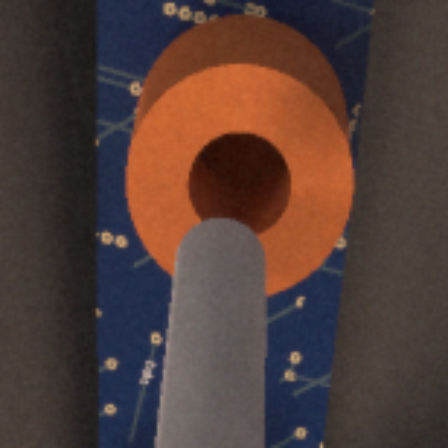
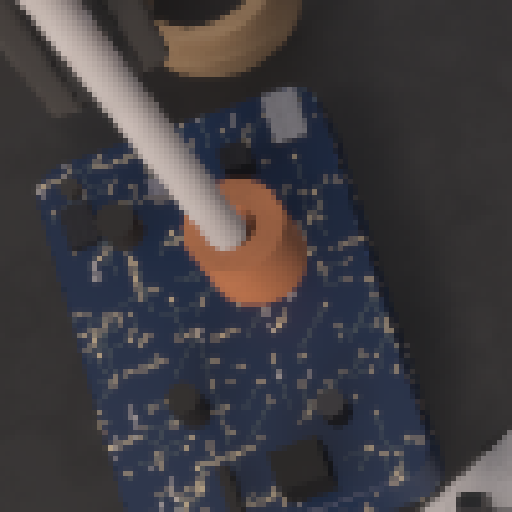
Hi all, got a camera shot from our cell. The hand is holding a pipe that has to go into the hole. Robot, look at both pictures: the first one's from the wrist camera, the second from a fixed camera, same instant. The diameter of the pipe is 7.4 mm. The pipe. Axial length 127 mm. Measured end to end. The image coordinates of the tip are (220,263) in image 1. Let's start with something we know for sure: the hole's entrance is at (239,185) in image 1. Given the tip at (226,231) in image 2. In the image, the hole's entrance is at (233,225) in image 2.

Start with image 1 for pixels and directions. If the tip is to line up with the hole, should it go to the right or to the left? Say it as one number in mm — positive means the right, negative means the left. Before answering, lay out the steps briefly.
Tip at (220,263), hole at (239,185)
Gap along the axis ≈ 7.0 mm
Pushed straight in, it lands at (222,235)
Its miss has a component of 15.1 px to the left
Scale that way ≈ 11.92 px/mm
Offset = 15.1 / 11.92 = 1.3 mm
Final answer: 1.3
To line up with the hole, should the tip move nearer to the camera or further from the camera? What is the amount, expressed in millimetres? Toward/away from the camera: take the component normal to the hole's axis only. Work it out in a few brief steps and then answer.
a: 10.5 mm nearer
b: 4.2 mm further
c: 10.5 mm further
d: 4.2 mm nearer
Image 1: tip at (220,263), hole at (239,185)
Image 2: tip at (226,231), hole at (233,225)
Let g be the gap along the axis, d the offset away from image 1's camera, and s the offset to the right in image 1
s ≈ -1.3 mm
In image 1 it looks 6.0 mm out along the axis: 0.29 g + 0.96 d + 0.01 s = 6.0
In image 2 it looks -0.1 mm out along the axis: 0.49 g - 0.87 d - 0.08 s = -0.1
Solving: g = 7.0 mm, d = 4.2 mm
Final answer: d
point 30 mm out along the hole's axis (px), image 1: (234,316)
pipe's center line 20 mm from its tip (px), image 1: (215,356)
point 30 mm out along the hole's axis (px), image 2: (181,157)
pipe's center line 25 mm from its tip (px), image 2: (182,174)
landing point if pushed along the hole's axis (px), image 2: (237,246)
